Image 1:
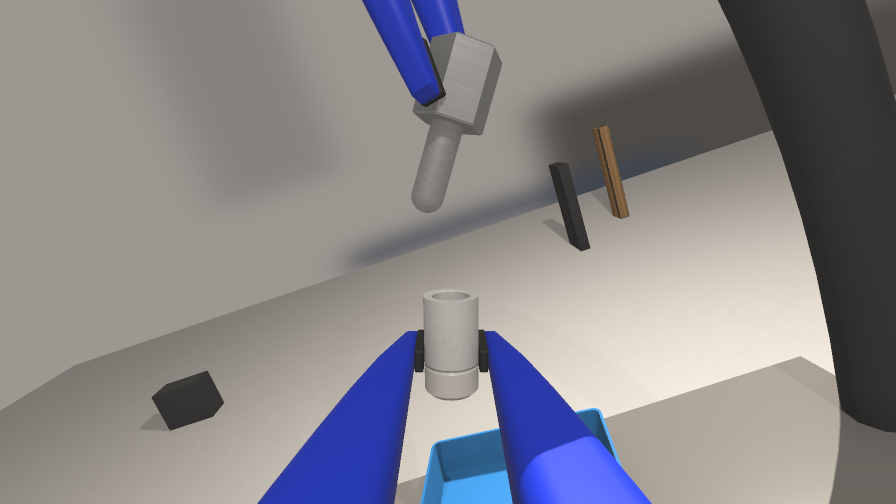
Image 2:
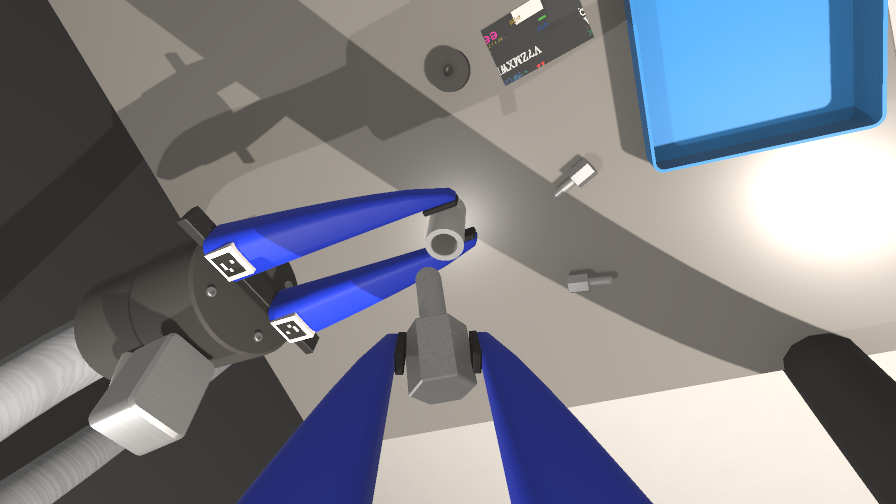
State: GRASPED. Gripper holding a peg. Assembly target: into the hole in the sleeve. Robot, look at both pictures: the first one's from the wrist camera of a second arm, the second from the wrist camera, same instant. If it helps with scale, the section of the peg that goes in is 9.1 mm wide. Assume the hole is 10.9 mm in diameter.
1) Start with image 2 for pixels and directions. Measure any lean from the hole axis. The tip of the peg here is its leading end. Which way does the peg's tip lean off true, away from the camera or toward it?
Toward
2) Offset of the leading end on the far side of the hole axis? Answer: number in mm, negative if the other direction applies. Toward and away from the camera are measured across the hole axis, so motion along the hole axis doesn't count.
-5
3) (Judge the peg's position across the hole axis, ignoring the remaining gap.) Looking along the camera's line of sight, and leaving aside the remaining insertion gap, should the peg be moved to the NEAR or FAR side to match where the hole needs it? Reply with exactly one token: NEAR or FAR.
FAR
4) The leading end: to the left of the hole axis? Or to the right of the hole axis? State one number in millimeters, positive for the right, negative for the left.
-5
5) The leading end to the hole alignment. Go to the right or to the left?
Right
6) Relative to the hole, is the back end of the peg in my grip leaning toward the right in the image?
Yes
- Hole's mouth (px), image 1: (450,295)
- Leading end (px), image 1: (423,212)
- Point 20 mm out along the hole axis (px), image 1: (449,226)
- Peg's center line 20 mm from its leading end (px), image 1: (442,141)
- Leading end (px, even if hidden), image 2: (427,269)
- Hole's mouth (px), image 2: (444,245)
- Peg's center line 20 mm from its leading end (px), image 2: (433,317)
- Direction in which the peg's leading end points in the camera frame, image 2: [-0.13, -0.75, 0.65]
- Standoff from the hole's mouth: 24 mm
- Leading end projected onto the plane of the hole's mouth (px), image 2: (433,232)
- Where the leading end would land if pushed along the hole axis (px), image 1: (425,296)
